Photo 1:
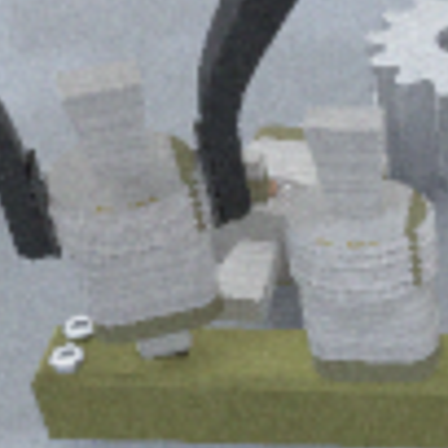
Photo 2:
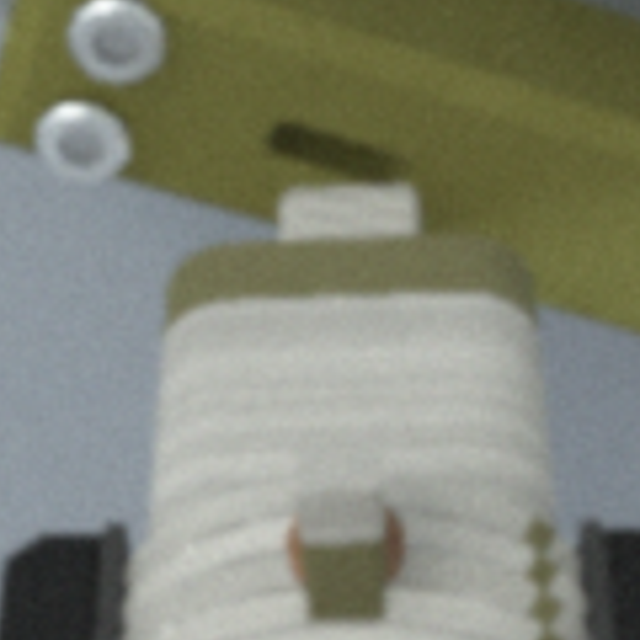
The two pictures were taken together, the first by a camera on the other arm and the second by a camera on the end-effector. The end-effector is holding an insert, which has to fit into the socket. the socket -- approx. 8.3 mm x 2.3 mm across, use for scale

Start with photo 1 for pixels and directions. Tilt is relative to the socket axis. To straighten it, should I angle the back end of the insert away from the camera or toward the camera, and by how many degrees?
Away from the camera, 7.0 degrees
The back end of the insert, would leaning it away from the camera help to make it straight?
Yes
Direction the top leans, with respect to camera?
Toward the camera.
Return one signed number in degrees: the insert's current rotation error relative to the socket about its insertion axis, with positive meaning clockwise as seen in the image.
-22.7
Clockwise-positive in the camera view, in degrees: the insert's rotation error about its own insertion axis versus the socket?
-22.7°
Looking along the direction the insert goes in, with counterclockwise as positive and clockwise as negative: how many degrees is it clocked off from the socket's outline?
22.7°
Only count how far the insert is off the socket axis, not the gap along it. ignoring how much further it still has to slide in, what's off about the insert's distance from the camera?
it's too close
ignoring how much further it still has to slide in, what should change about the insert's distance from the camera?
make it farther
